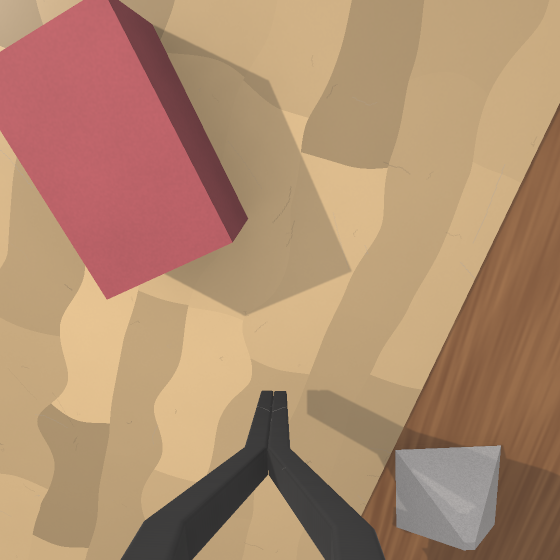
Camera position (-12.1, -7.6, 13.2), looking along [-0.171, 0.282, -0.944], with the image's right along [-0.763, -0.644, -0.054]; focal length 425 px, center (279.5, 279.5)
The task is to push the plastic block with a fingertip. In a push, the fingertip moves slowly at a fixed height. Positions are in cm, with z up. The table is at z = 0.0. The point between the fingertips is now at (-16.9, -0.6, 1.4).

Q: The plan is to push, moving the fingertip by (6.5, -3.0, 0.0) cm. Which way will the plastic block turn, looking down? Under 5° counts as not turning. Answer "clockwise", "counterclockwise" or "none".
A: none

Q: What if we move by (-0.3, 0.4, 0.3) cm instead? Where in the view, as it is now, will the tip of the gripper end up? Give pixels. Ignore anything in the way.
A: (273, 422)

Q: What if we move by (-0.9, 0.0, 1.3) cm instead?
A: (293, 446)

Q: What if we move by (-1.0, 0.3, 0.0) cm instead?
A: (291, 427)

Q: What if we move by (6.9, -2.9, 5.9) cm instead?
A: (18, 255)
